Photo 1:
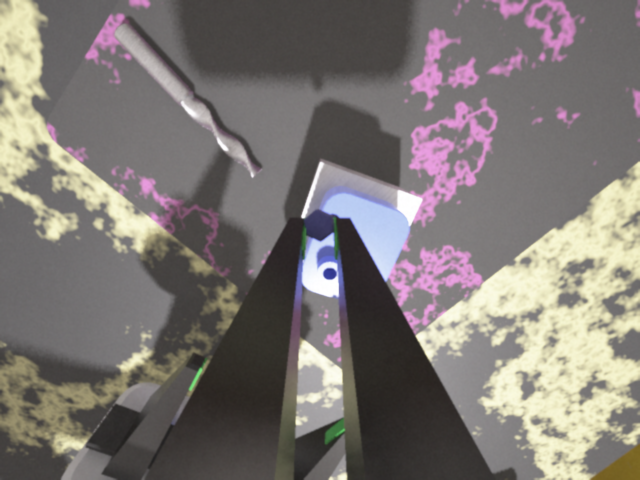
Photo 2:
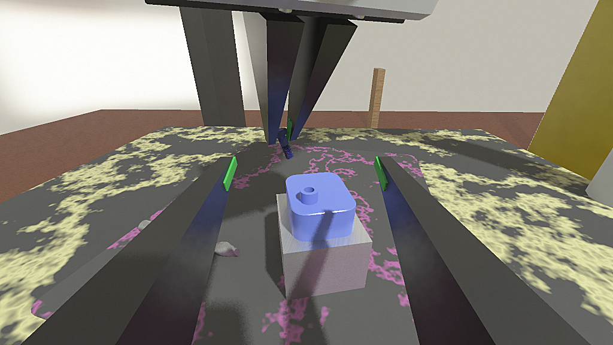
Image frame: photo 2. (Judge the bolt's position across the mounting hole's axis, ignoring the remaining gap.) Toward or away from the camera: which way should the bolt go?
Toward the camera
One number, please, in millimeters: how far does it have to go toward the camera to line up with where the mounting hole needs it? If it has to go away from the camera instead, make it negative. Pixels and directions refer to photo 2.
+26 mm
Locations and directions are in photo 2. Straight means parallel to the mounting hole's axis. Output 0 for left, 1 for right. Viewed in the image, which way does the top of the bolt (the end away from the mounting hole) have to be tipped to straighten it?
1
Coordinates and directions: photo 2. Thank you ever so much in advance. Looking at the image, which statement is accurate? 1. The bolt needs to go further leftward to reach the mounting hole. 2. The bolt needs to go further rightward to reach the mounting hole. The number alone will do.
2
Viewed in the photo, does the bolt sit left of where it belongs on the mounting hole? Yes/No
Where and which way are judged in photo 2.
Yes
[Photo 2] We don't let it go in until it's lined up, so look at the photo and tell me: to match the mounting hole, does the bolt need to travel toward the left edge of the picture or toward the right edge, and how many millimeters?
Toward the right edge, 13 mm
